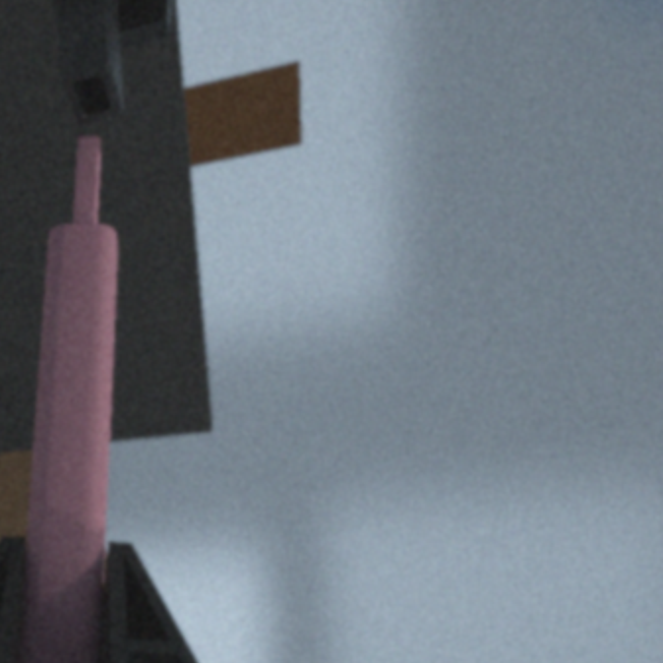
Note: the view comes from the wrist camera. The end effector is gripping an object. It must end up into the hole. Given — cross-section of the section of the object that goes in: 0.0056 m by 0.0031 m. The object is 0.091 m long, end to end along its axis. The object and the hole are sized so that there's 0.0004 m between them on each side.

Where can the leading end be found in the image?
[89, 149]

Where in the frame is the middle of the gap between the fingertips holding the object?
[64, 582]

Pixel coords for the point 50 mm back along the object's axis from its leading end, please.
[70, 478]

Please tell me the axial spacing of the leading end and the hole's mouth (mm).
1.6 mm

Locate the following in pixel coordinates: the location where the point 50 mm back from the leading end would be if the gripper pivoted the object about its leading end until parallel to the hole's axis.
[103, 476]

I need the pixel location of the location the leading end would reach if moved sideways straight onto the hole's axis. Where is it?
[92, 108]

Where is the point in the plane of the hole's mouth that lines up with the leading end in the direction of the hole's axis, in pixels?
[89, 139]

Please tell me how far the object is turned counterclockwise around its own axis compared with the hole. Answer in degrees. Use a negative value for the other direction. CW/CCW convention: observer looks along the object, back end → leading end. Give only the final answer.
-11

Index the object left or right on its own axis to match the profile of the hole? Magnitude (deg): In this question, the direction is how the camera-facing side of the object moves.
Left, 11 degrees

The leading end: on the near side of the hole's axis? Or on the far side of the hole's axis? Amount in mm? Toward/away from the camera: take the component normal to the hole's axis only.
Far side, 7.9 mm

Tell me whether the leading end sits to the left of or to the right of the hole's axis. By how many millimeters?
Left, 0.7 mm

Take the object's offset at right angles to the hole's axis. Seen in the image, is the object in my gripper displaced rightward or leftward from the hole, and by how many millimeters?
Leftward, 0.7 mm

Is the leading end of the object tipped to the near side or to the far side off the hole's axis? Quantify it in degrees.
Near side, 1 degree

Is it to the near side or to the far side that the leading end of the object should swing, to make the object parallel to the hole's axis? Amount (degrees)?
Far side, 1 degree

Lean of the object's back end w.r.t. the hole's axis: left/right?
Left

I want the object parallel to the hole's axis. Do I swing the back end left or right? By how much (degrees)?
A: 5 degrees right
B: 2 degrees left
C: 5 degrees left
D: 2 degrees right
A

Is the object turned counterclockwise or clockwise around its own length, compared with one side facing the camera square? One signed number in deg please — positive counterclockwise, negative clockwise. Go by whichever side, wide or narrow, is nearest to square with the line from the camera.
5

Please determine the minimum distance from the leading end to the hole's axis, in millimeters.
7.9 mm
